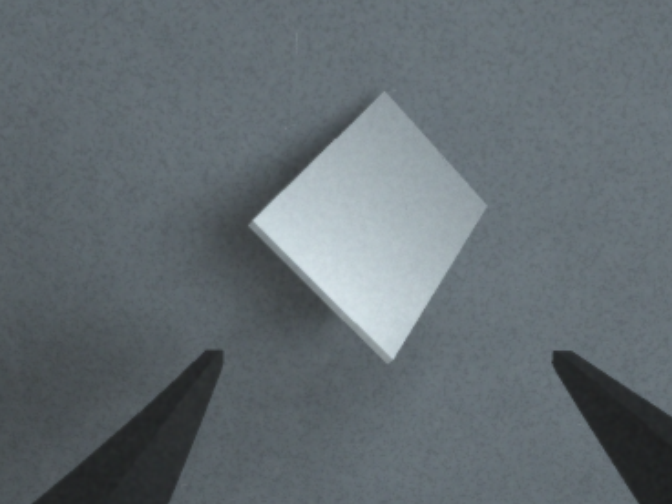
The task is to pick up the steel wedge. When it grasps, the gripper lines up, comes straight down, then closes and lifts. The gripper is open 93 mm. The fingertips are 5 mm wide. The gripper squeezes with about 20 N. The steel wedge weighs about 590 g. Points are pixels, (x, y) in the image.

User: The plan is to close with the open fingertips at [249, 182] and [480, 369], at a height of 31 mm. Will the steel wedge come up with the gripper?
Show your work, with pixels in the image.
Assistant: Way in: clear.
The fingers overlap it by 17 mm from their tips.
Width at the pads: 54 mm
Once gripped, the pads press on it head-on.
Weight: about 590 g
Center of mass: [366, 224], 11 mm horizontally from the middle of where it's gripped
The pads can hold that.
Answer: Yes.
